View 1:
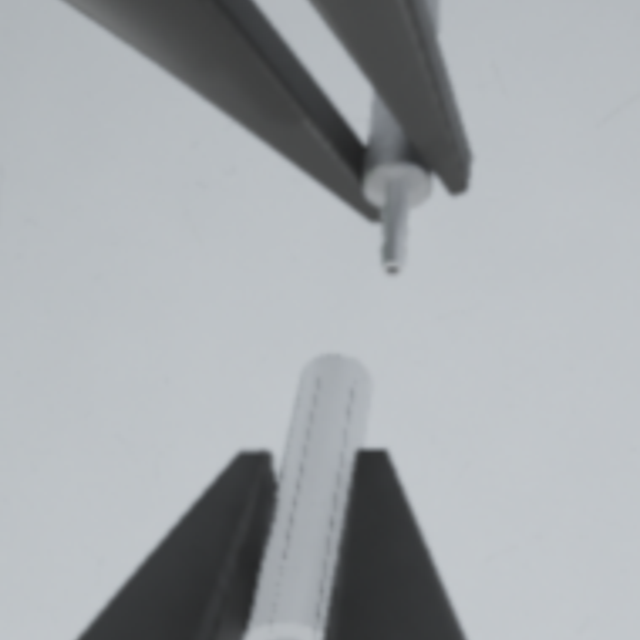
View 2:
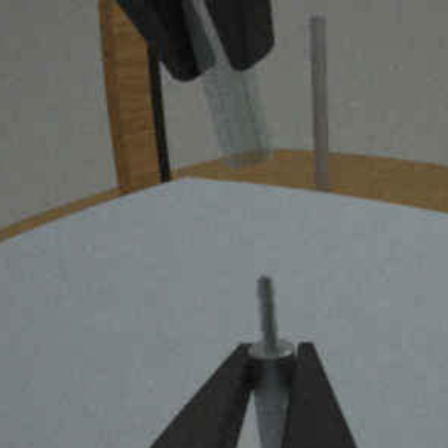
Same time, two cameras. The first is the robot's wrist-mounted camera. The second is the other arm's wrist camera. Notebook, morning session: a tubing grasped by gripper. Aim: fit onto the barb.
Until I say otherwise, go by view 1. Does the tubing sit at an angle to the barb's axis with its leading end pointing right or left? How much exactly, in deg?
3 deg right
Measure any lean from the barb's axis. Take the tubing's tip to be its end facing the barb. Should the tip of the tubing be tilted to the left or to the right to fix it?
The tip should be tilted to the left.
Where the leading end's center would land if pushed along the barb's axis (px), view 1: (350, 230)
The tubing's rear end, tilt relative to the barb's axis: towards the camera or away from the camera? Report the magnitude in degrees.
17 deg towards
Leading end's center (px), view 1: (336, 382)
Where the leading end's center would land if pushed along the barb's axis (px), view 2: (259, 292)
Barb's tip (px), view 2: (264, 277)
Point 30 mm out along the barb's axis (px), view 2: (256, 158)
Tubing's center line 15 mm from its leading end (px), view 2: (233, 94)
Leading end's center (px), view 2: (249, 159)
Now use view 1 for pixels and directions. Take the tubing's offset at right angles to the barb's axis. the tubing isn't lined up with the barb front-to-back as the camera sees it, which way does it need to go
back, away from the camera
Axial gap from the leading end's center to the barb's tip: 3.0 cm
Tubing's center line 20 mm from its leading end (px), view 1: (319, 473)
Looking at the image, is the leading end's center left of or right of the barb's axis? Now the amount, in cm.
0.8 cm left
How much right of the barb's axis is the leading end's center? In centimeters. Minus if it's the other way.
-0.8
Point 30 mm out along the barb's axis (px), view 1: (384, 417)
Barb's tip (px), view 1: (392, 270)
